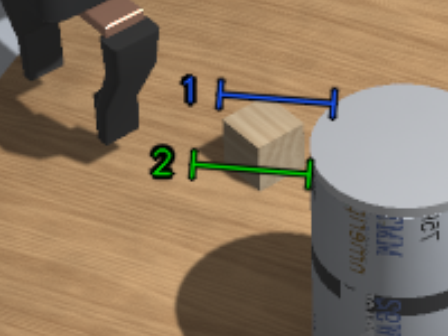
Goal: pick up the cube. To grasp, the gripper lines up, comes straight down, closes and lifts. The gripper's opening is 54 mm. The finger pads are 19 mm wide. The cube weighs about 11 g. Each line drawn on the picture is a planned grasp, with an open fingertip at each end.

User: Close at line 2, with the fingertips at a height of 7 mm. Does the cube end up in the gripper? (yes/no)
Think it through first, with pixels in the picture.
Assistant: Open fingertips: (193, 164) and (309, 174)
Way in: clear.
The fingers overlap it by 19 mm from their tips.
They meet a corner or a slope.
That's too steep for friction to hold.
Answer: no
